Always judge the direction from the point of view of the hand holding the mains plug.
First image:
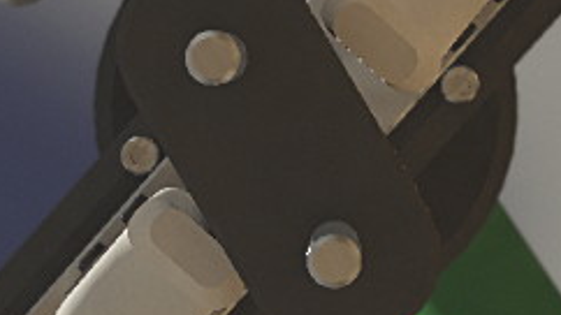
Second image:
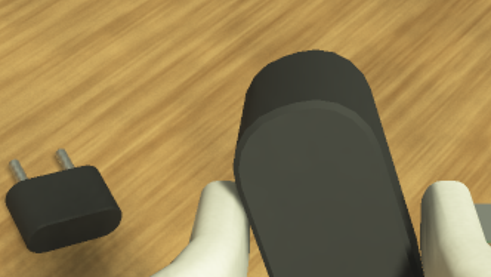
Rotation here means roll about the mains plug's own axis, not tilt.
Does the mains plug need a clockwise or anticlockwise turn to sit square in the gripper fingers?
Clockwise

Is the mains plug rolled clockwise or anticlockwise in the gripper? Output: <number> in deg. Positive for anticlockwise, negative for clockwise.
+17.4
